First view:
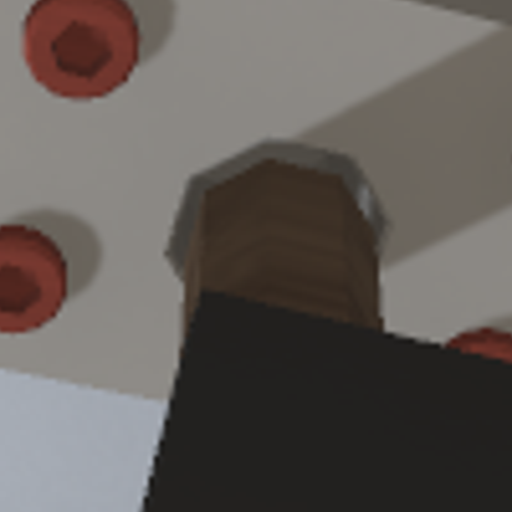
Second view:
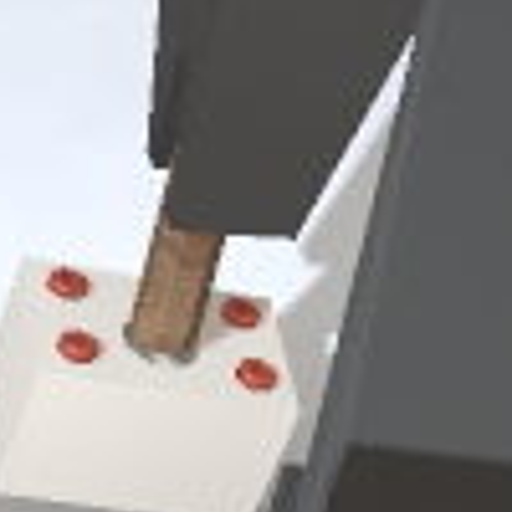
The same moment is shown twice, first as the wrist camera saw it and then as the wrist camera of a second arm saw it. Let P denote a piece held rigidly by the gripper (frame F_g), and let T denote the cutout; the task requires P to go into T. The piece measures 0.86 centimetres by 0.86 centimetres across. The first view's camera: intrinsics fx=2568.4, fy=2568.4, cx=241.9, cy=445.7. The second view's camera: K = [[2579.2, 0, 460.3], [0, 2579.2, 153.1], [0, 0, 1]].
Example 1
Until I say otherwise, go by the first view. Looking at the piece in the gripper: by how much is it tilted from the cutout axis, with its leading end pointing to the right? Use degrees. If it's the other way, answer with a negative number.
5
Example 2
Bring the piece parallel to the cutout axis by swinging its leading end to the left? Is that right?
Yes
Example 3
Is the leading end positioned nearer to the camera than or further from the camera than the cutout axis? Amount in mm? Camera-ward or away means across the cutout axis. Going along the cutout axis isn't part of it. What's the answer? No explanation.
0 mm
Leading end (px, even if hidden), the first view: x=280, y=239
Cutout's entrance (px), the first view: x=278, y=239
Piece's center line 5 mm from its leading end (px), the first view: x=281, y=287
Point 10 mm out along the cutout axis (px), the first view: x=301, y=345
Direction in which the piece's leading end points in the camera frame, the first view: [0.01, -0.52, 0.85]
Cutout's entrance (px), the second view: x=161, y=340
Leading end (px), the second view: x=161, y=336
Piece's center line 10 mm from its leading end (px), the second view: x=178, y=276
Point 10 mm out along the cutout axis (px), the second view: x=185, y=282
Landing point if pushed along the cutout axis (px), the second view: x=160, y=339
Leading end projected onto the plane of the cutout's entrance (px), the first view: x=279, y=233
